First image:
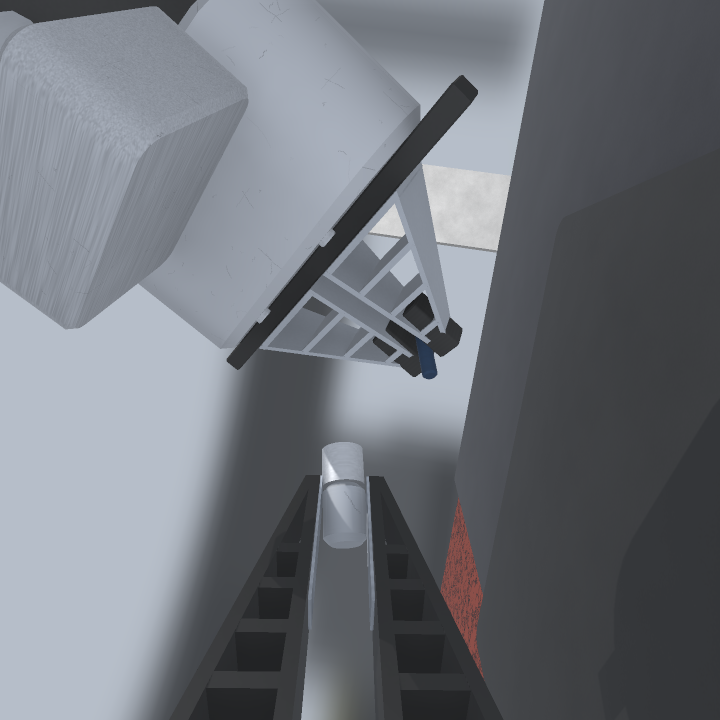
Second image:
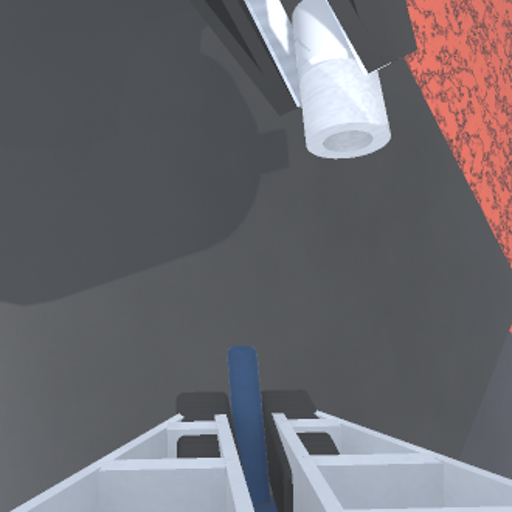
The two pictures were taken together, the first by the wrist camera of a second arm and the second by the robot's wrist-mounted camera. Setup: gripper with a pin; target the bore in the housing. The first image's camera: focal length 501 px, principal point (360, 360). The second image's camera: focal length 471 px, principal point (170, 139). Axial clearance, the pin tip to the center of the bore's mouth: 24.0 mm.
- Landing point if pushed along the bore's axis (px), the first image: (441, 451)
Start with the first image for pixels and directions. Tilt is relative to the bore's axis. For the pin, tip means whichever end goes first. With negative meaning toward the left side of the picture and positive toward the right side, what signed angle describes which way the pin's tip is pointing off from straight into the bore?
+2°
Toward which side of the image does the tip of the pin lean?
Right
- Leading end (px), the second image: (241, 346)
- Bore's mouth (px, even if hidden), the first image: (342, 450)
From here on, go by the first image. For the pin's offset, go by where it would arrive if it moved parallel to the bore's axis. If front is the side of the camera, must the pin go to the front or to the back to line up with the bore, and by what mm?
To the front, 7.1 mm.
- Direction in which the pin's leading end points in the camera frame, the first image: [0.08, 0.81, -0.58]
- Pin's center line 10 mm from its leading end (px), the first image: (425, 349)
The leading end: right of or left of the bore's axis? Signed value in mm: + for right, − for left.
26.5
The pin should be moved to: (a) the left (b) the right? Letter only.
a
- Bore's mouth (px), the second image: (347, 141)
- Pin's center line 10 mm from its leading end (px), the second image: (247, 420)
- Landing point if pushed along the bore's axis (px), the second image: (236, 202)
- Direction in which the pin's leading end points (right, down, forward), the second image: [-0.02, -0.89, 0.45]
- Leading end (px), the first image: (430, 376)
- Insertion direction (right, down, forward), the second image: [0.03, -0.89, 0.46]
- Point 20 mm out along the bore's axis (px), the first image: (339, 384)
